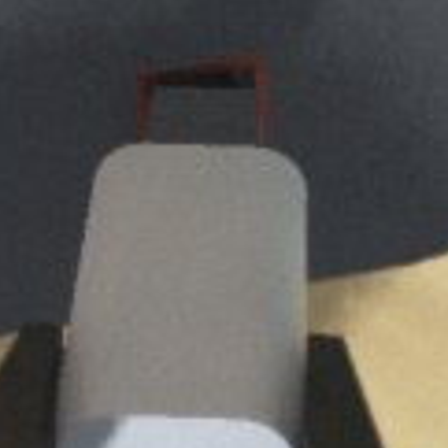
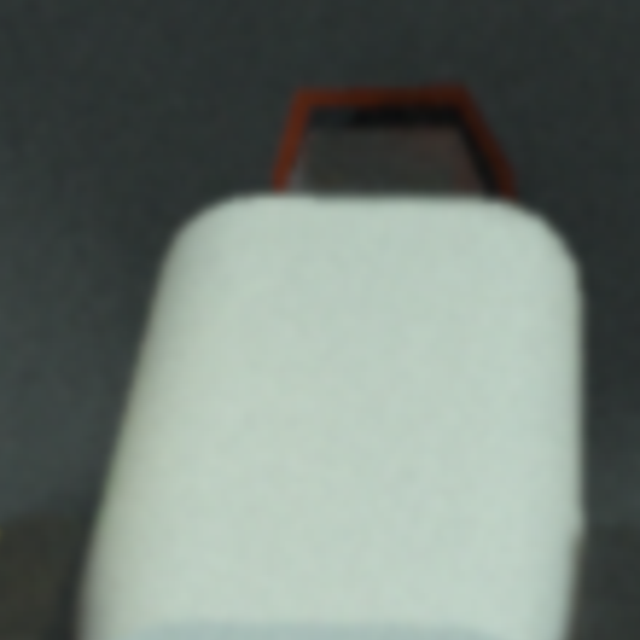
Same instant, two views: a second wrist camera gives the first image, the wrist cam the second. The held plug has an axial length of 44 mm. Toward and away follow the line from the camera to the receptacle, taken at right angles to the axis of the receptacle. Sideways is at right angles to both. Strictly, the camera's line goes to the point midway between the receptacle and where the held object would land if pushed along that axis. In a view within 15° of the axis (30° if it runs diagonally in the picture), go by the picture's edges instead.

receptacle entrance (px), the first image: (204, 120)
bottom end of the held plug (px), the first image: (207, 130)
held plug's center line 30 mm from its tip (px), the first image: (187, 353)
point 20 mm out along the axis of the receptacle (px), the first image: (246, 250)
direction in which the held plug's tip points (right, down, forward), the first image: [0.01, -0.59, 0.81]
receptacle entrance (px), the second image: (395, 195)
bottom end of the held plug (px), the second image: (385, 216)
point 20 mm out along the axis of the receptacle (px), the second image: (264, 411)
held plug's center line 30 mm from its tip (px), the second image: (344, 561)
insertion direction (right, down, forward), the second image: [0.21, -0.41, 0.89]
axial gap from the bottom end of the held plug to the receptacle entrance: 1.9 mm
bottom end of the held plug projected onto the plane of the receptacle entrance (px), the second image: (396, 198)
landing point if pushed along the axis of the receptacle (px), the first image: (203, 119)
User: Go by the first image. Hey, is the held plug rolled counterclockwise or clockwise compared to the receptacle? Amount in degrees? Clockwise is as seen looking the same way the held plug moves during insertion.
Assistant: clockwise, 7.0°
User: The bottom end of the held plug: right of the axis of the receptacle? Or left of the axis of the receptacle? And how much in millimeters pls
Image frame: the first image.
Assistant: 0.0 mm
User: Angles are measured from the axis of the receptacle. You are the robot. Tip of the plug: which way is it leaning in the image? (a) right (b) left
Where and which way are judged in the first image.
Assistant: a
